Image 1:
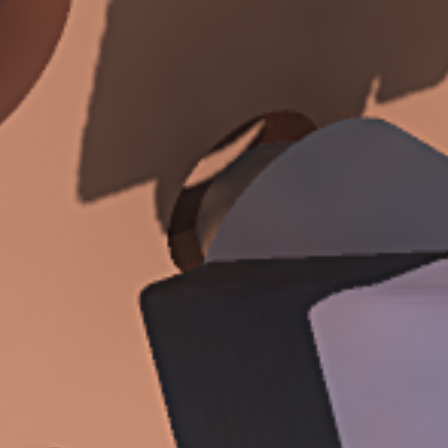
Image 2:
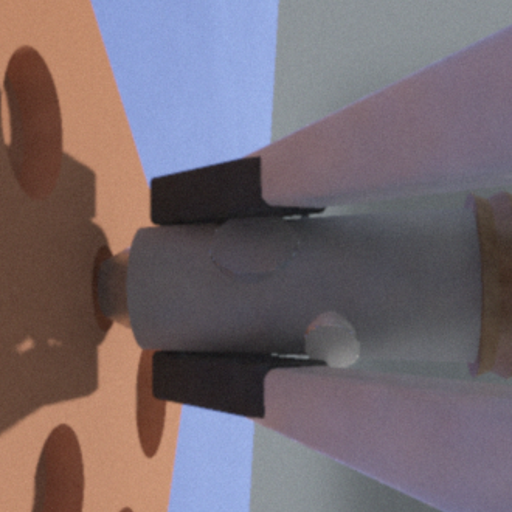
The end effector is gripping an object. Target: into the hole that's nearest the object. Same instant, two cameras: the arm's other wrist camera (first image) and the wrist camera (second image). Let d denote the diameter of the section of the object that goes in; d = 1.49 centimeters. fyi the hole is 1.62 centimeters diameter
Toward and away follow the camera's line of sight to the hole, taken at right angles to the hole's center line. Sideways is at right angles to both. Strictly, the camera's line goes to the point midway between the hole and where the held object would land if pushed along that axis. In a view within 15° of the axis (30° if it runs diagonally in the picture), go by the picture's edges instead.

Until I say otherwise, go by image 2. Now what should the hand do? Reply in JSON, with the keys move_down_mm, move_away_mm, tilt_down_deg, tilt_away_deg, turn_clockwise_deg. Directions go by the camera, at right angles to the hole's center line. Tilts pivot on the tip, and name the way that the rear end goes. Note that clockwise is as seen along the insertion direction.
{"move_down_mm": 0.0, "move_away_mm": 0.0, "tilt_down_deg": 0, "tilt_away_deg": 0, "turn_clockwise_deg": 0}
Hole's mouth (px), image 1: (245, 197)
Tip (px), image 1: (246, 198)
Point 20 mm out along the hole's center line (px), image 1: (434, 328)
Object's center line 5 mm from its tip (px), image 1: (289, 228)
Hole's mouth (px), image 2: (105, 288)
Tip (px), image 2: (106, 288)
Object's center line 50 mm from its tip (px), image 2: (452, 285)
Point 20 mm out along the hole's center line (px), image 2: (223, 287)
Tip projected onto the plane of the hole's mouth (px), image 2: (105, 288)
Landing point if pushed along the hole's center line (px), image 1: (245, 197)
